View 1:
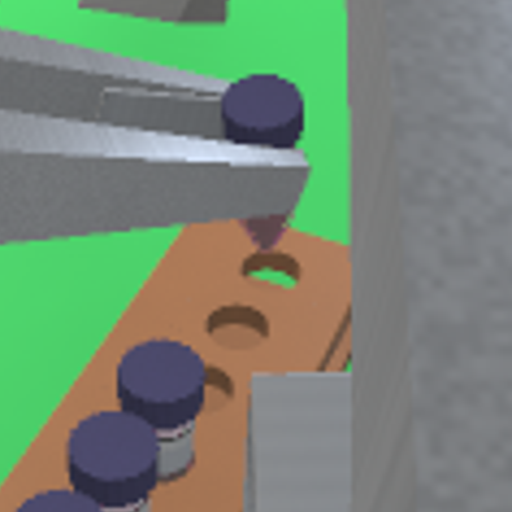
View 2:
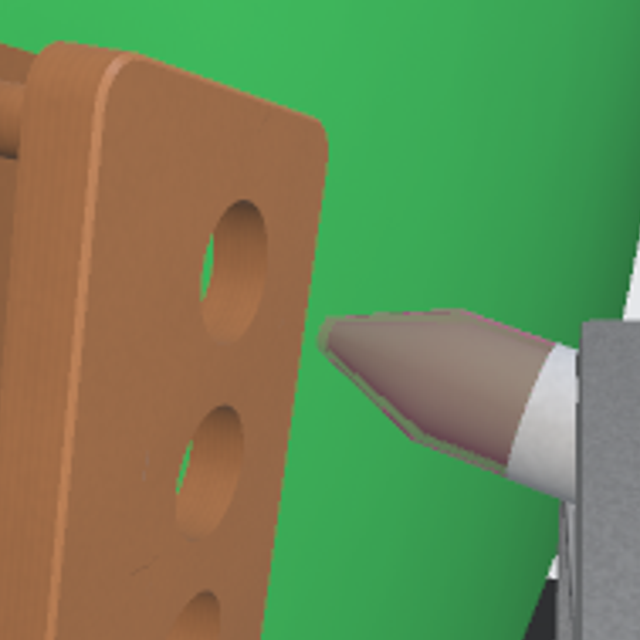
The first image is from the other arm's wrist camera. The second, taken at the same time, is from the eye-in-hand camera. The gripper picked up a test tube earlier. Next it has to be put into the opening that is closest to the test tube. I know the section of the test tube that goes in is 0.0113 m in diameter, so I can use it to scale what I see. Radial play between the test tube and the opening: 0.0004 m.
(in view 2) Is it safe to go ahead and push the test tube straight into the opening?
No. Tilt the test tube's tail end 8 degrees toward the top of the picture, pivoting on its tip. Move the test tube 3 mm toward the top of the picture. Then slide it straight in.
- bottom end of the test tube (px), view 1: [265, 247]
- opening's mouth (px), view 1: [271, 271]
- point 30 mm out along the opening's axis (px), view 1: [281, 149]
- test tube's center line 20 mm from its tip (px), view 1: [264, 174]
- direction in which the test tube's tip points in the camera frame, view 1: [0.07, 0.73, 0.68]
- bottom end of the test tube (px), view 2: [324, 333]
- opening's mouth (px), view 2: [236, 273]
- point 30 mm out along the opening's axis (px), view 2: [590, 344]
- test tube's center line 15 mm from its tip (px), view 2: [493, 396]
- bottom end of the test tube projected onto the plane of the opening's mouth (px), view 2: [229, 313]
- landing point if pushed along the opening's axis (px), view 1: [263, 280]
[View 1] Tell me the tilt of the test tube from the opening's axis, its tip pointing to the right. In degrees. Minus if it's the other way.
4
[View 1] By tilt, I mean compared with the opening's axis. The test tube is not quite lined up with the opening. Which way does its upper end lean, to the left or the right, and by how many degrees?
To the left, 4°
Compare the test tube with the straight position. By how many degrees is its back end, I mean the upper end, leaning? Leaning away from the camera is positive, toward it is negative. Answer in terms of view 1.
-8°
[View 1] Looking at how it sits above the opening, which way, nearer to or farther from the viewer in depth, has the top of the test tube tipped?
Toward the viewer
